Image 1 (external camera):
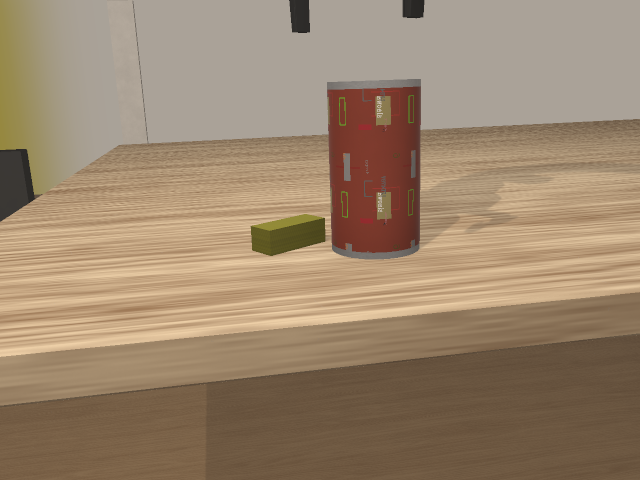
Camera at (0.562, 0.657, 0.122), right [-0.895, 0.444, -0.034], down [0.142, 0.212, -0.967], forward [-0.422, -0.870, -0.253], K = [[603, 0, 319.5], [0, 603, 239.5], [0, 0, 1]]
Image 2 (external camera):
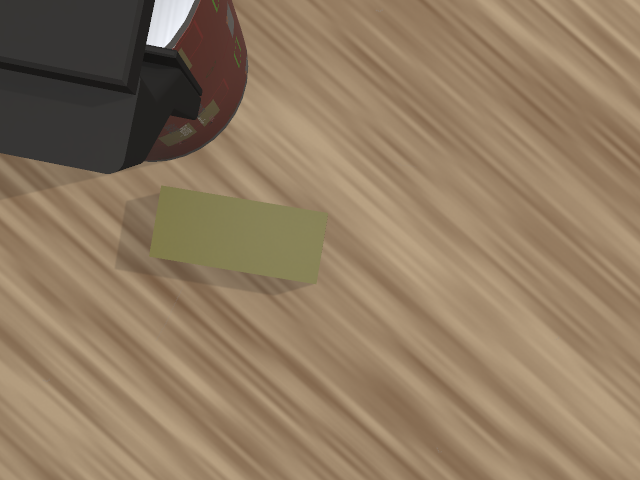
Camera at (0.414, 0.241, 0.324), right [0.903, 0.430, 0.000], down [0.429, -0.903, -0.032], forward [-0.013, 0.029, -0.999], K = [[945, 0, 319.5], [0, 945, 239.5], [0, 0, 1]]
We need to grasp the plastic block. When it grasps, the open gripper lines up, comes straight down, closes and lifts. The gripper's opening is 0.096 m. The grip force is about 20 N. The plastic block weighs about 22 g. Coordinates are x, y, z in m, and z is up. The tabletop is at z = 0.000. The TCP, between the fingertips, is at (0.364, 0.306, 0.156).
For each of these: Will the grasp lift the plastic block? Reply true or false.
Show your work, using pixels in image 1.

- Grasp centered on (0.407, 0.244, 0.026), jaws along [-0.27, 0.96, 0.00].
Open fingertips: (227, 208) and (306, 226)
Their height above the table: 0.026 m
Way in: clear.
Between the pads: nothing. They close 0.007 m short of it.
Answer: false
